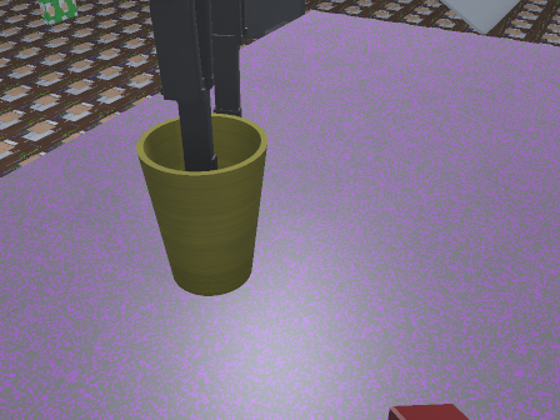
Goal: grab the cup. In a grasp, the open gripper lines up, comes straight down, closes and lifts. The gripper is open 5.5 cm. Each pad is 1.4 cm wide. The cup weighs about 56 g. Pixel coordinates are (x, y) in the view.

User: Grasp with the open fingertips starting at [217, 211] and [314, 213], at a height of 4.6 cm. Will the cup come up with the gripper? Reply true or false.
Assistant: true
